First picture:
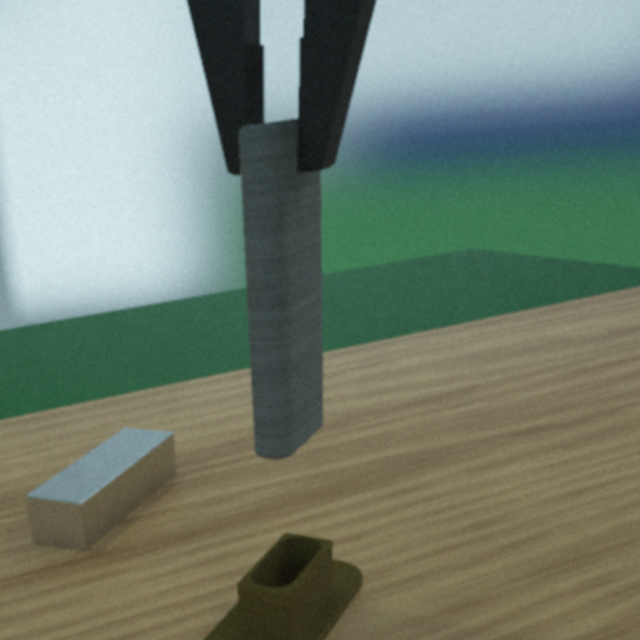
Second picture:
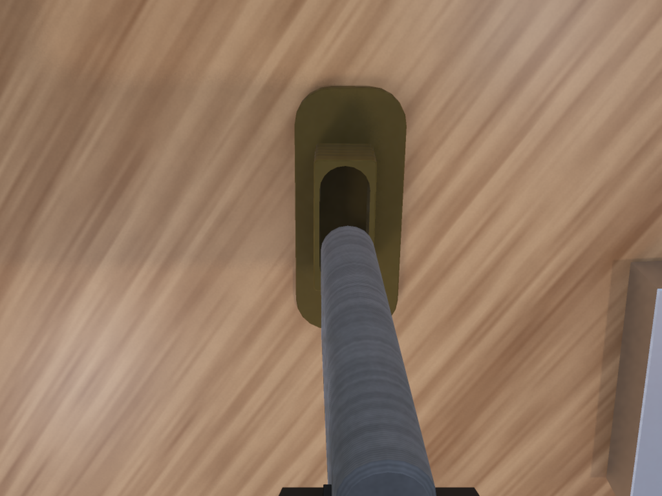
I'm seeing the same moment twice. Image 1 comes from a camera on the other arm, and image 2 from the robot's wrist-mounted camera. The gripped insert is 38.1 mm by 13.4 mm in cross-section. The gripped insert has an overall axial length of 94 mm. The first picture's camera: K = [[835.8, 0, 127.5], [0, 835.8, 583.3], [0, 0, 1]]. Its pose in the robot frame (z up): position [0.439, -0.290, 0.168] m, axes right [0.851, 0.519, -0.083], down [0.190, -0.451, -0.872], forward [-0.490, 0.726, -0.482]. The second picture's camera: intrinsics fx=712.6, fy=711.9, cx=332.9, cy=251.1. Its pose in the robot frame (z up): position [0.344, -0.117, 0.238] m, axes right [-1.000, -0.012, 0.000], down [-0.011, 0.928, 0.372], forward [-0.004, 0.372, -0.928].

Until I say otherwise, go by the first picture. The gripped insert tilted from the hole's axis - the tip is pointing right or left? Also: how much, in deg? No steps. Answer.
Right, 2°
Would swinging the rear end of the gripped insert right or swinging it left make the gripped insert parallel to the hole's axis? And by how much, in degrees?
Right, 2°
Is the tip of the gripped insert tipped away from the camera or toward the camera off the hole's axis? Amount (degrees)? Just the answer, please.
0°
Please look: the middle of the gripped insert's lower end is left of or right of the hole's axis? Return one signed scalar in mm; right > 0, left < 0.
0.6
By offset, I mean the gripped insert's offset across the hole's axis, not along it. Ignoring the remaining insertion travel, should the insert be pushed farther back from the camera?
No.
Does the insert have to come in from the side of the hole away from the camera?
Yes
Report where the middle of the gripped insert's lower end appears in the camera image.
(290, 440)
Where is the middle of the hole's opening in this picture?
(286, 560)
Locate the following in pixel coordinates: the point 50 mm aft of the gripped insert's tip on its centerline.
(285, 283)
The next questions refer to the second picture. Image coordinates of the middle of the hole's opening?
(344, 228)
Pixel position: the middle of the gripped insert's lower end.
(347, 294)
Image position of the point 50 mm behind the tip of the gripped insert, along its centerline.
(361, 401)
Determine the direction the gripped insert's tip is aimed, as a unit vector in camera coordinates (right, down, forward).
[-0.04, -0.36, 0.93]
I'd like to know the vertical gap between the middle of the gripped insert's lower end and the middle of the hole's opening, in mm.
44.3 mm
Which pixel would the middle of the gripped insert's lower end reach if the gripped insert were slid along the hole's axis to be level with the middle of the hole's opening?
(344, 234)
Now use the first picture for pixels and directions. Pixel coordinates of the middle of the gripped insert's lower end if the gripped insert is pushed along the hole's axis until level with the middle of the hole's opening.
(288, 558)
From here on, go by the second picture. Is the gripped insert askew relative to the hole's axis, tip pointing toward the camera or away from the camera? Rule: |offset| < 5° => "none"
none
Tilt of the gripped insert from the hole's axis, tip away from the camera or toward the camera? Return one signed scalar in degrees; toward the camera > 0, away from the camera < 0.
-1
